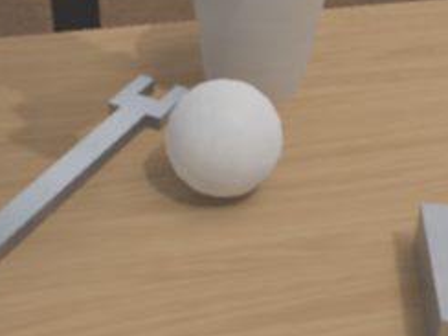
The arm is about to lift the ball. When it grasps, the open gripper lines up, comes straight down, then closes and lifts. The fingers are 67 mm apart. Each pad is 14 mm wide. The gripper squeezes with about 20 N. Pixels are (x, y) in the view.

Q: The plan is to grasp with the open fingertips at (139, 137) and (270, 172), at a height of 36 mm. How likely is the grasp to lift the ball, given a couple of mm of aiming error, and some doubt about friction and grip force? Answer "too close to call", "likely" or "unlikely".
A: unlikely
